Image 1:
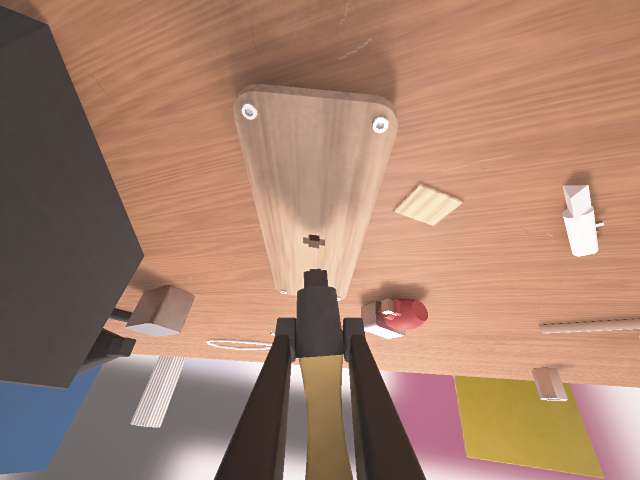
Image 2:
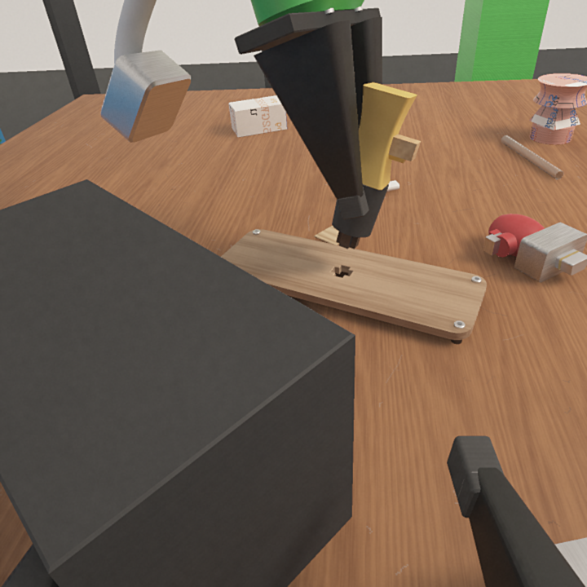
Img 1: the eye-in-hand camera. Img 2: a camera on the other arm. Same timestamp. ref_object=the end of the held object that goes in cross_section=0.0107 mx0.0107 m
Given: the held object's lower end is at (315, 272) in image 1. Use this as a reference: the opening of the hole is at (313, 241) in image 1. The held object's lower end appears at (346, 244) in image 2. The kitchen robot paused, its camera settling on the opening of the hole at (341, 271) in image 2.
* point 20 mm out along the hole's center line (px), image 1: (308, 278)
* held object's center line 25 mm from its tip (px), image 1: (318, 328)
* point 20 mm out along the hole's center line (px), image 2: (341, 238)
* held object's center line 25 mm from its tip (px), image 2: (359, 199)
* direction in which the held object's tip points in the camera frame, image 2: [-0.19, 0.83, 0.53]
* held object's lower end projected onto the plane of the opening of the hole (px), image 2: (346, 269)
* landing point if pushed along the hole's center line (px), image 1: (319, 244)
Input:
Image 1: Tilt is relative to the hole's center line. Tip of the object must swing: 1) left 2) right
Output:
2
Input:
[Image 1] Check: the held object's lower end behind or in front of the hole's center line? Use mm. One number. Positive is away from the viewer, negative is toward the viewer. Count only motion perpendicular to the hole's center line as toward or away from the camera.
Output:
1.5
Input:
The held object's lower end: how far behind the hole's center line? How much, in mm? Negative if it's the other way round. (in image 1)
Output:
1.5
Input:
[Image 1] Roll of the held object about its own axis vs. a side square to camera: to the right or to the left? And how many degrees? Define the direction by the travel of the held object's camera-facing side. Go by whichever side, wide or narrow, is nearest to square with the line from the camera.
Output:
0°
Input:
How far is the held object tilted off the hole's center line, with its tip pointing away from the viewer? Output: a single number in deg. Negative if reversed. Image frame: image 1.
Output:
-10
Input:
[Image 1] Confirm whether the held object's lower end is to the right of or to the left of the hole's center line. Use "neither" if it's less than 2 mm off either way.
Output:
right
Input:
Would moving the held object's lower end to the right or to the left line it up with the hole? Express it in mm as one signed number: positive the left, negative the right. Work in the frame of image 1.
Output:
2.8
